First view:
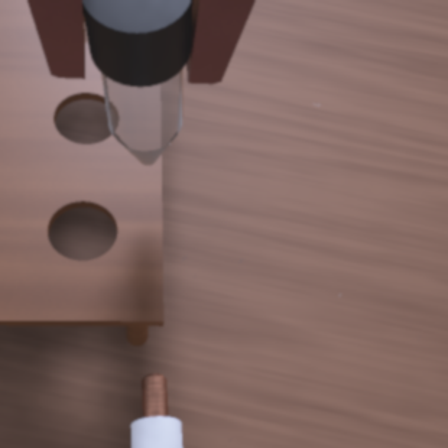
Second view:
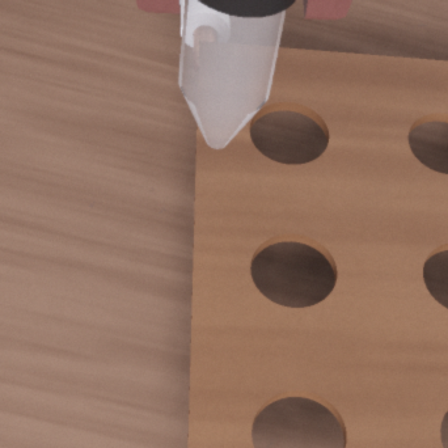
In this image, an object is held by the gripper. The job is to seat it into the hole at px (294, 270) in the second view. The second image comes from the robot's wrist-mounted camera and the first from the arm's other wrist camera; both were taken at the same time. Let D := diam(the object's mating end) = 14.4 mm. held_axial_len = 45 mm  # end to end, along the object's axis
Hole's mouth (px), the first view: [86, 118]
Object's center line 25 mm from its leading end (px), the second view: [233, 20]
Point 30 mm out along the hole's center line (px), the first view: [76, 12]
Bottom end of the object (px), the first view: [147, 158]
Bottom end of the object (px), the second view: [216, 141]
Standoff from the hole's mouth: 10.0 mm
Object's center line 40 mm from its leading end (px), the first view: [138, 12]
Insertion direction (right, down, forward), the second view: [-0.14, 0.45, 0.88]
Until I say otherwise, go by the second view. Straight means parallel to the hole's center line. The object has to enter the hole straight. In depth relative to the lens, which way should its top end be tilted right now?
Toward the lens
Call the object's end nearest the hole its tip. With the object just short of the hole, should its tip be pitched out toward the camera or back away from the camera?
Back away from the camera
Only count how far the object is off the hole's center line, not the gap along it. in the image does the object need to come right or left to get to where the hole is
right
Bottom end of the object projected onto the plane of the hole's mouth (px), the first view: [147, 186]
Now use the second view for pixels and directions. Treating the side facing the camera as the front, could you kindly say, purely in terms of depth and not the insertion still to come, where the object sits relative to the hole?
Behind it
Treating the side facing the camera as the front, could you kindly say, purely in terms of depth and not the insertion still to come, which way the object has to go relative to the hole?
Toward the front
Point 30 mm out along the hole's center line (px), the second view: [319, 157]
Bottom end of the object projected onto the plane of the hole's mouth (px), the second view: [214, 178]
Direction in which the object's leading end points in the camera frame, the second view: [-0.19, 0.50, 0.84]
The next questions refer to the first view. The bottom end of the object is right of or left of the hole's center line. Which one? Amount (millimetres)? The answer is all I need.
Right, 13.1 mm
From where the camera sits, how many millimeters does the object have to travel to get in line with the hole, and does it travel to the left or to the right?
13.1 mm, to the left
